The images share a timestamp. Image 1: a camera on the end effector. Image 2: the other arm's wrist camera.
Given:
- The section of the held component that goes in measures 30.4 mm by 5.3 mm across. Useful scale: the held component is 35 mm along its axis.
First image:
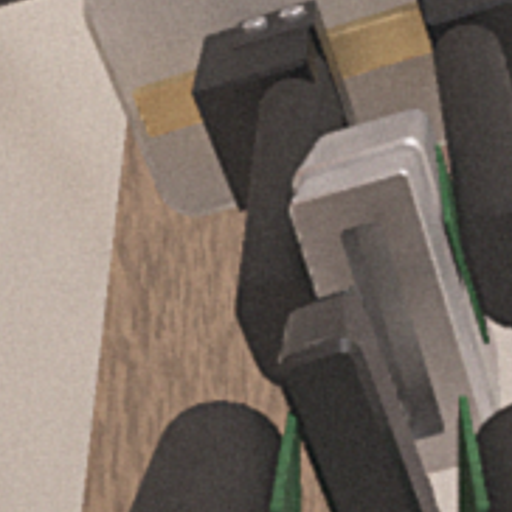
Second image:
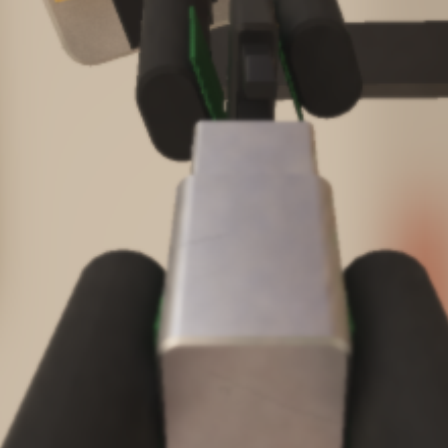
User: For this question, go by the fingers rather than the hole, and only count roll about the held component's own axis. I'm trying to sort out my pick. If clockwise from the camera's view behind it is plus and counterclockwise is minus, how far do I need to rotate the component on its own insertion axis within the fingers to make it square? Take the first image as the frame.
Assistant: 19°
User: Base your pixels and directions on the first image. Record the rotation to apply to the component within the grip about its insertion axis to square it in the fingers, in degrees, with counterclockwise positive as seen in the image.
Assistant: -19°
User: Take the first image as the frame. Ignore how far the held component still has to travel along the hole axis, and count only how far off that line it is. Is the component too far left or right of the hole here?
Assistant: left
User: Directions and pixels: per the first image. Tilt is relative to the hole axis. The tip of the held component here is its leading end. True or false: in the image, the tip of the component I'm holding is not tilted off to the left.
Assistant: False
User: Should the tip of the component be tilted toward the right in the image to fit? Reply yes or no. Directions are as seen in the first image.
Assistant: yes
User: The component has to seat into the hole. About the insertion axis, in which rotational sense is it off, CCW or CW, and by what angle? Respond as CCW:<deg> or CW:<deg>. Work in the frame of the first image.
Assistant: CCW:2
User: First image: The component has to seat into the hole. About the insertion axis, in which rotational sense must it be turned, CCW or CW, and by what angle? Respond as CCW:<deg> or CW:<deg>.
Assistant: CW:2
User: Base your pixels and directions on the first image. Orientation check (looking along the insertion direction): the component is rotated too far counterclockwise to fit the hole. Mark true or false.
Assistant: True
